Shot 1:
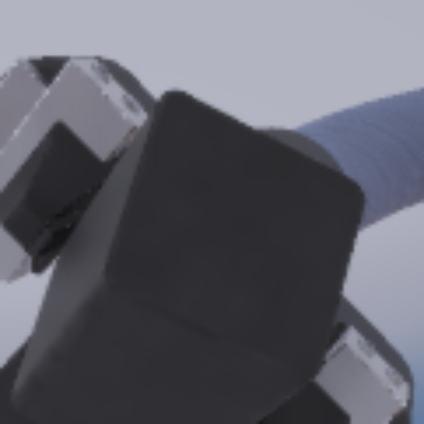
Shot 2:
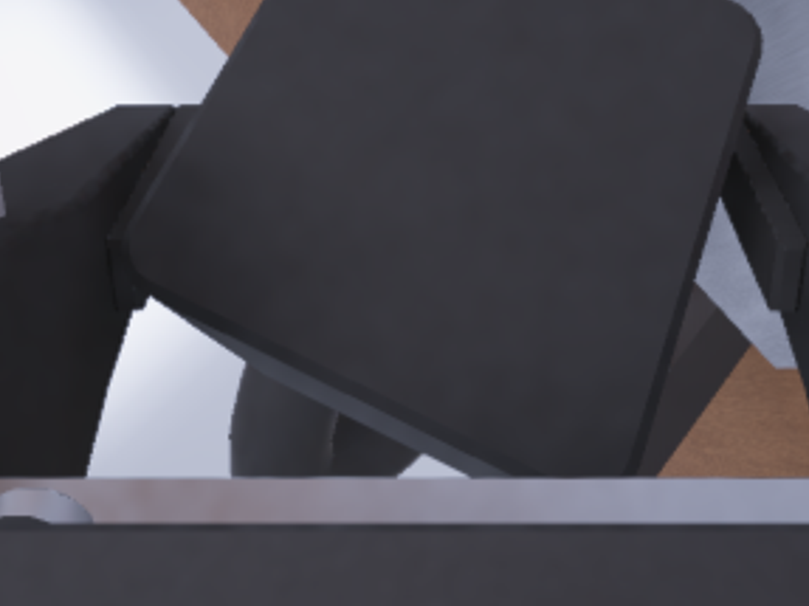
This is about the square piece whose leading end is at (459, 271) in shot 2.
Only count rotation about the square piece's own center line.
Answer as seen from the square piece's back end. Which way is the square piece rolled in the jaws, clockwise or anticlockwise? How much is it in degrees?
clockwise, 24°

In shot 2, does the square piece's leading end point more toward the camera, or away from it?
away

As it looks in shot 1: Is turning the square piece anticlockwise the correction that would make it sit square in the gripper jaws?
no
